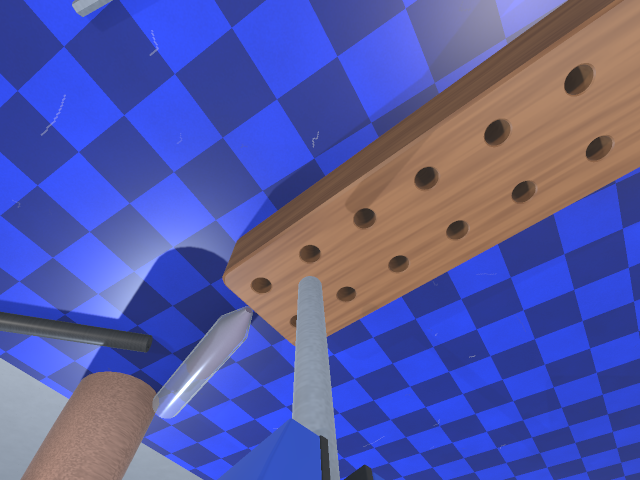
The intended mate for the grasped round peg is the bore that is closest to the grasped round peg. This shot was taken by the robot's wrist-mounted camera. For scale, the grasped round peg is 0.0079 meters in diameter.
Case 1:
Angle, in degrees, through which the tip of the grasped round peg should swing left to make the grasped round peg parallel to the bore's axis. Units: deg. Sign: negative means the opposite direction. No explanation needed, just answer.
-1

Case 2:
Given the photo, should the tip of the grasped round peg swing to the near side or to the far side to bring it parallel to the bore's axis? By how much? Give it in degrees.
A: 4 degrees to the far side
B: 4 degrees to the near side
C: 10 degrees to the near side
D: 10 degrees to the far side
C

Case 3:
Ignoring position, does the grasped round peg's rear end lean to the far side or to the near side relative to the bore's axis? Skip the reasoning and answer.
near side
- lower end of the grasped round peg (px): (310,286)
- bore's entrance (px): (310,254)
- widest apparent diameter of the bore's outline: 21 px
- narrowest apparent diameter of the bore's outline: 18 px
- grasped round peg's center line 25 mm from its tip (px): (311,331)
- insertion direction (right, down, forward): [-0.02, -0.51, 0.86]
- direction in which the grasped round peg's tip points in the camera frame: [-0.03, -0.36, 0.93]

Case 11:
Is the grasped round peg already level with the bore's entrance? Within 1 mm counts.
no
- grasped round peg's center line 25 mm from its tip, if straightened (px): (309,343)
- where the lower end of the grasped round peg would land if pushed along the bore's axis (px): (310,254)
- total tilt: 10 degrees
